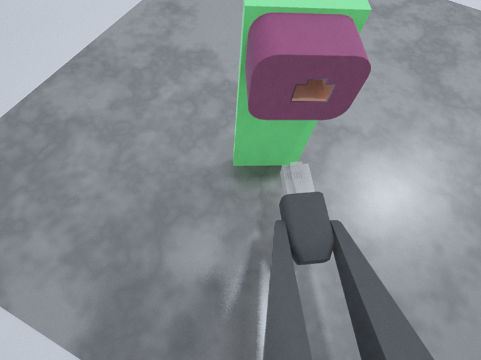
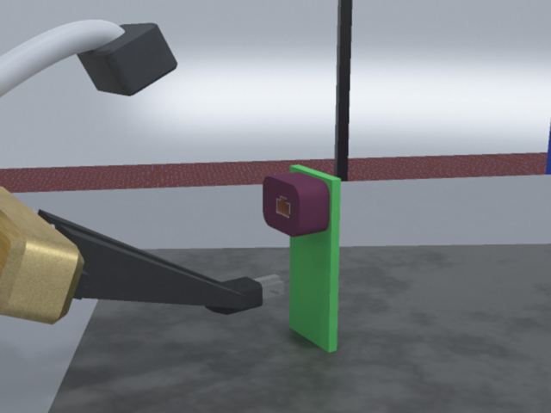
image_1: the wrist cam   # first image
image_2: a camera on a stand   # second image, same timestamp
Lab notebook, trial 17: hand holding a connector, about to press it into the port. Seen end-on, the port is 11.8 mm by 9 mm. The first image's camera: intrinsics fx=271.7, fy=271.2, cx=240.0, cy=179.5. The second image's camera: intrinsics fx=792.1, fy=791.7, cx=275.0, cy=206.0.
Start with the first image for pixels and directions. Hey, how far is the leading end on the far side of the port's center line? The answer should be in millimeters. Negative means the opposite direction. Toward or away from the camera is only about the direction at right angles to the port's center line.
39.0
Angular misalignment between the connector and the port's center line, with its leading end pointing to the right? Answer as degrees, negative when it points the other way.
-2
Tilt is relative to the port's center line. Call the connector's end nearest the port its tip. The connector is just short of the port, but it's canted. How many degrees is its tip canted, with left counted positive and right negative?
+2°
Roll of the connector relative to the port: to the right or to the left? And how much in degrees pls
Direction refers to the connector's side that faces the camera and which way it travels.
3 deg left
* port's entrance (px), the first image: (312, 93)
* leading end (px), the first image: (293, 167)
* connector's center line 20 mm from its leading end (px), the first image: (302, 209)
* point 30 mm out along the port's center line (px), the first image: (330, 175)
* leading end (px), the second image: (278, 285)
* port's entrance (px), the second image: (282, 208)
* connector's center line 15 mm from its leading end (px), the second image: (254, 291)
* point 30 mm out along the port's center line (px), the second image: (232, 216)
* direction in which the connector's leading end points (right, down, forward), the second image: [0.82, -0.15, 0.55]
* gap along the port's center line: 4.8 mm
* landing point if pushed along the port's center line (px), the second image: (285, 283)
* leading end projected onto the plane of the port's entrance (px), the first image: (292, 158)
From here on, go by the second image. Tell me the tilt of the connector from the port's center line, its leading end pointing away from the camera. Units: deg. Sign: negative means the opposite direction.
2
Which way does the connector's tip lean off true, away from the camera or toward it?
Away
